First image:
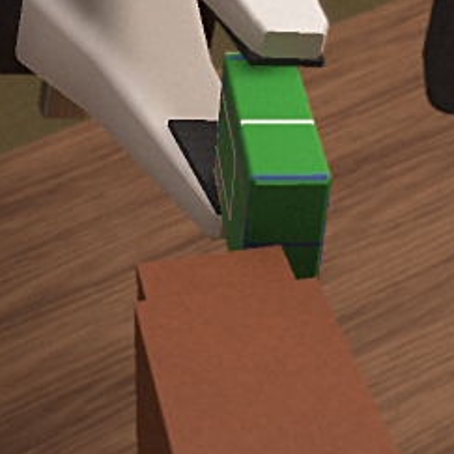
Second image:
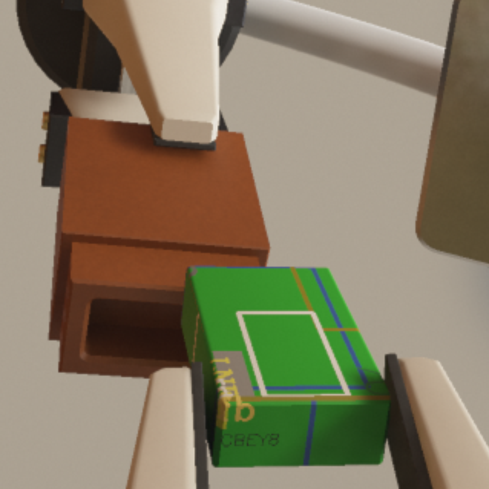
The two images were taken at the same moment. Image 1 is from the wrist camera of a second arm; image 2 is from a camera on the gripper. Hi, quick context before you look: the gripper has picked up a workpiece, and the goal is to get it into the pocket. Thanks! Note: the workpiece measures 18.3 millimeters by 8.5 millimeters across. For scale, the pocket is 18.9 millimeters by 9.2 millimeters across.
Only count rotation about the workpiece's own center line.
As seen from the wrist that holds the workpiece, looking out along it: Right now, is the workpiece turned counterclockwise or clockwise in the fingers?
Clockwise
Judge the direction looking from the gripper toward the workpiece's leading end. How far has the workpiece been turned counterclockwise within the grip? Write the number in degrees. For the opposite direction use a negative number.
-8
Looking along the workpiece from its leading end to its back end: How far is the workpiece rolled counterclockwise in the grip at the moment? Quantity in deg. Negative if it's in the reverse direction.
8
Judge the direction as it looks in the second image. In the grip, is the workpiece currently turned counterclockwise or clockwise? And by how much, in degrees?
Clockwise, 8°
